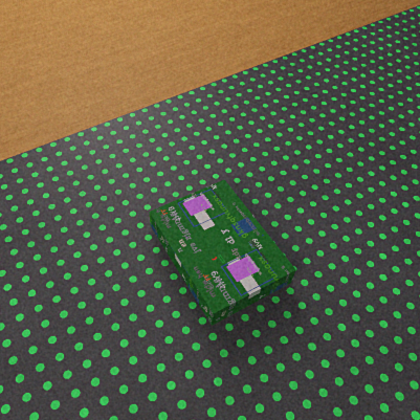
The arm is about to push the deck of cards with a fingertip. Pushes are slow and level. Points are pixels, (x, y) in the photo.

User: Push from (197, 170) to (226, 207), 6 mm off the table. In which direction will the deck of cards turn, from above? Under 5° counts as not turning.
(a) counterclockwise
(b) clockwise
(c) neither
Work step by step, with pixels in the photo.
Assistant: In the photo, it goes mostly down.
The center of mass is at (218, 246).
The push's line passes right of the center of mass.
Pushing down, right of the center of mass, turns it clockwise.
Answer: b
